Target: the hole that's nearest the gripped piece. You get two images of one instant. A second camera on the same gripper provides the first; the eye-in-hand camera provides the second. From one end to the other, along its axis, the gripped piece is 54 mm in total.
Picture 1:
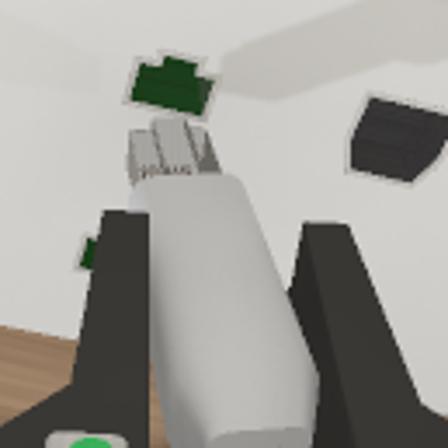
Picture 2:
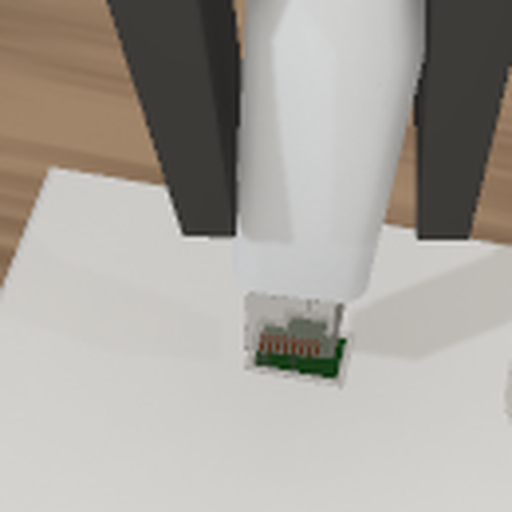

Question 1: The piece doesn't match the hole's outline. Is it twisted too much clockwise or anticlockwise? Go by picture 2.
anticlockwise
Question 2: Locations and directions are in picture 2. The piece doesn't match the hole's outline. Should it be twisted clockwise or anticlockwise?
clockwise
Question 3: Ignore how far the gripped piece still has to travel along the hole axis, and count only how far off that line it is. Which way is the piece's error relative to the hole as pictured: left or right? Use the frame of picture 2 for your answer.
Left
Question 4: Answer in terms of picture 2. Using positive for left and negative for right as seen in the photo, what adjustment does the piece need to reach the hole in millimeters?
-1 mm
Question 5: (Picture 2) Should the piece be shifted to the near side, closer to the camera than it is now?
No
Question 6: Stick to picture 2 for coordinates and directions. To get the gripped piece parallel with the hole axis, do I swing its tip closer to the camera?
yes
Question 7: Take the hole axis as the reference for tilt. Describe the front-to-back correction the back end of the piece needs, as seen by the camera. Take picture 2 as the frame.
Leaning away from the camera
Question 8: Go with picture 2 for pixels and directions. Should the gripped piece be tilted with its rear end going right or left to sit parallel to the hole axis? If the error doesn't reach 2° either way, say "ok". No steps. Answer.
left
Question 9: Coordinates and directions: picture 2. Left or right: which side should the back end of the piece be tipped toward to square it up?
Left
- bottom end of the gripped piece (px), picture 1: (165, 146)
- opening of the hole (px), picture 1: (171, 90)
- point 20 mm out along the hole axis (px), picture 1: (175, 165)
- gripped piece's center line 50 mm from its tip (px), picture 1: (248, 429)
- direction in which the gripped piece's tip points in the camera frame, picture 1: [-0.12, -0.52, 0.85]
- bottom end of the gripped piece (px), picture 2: (289, 334)
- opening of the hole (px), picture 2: (300, 351)
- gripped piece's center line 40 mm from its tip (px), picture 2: (328, 69)
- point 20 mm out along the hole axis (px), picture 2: (291, 248)
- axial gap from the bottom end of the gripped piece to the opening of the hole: 9 mm
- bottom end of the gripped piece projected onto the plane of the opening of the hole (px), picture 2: (293, 377)
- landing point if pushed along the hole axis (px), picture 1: (164, 113)
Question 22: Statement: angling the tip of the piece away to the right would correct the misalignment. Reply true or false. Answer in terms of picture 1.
true
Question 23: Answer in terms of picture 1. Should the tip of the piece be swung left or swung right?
It should be swung right.
